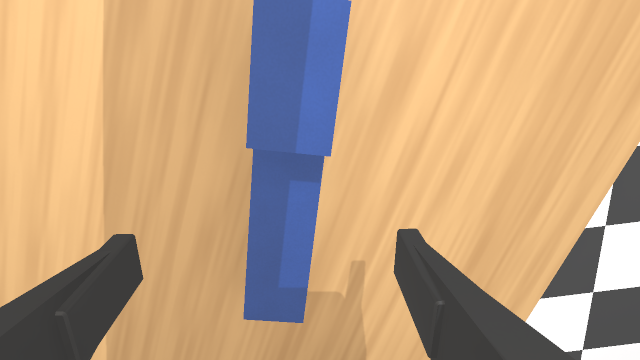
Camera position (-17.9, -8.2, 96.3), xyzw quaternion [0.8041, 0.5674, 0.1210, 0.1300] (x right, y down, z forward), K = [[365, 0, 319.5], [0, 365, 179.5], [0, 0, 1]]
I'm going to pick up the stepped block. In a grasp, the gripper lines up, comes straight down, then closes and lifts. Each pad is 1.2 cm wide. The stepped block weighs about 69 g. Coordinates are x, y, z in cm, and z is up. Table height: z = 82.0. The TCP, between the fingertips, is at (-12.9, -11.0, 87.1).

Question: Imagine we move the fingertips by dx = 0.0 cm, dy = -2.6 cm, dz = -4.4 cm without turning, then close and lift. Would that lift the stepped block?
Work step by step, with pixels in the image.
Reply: Open fingertips: (126, 217) and (307, 214)
Their height above the table: 0.7 cm
Way in: a finger hits the stepped block at (317, 209).
Answer: No.

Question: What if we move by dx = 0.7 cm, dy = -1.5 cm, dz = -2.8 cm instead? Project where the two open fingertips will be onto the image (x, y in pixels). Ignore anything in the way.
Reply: (145, 243) and (344, 239)

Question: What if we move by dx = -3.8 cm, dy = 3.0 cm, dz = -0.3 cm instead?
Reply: (177, 91) and (464, 90)
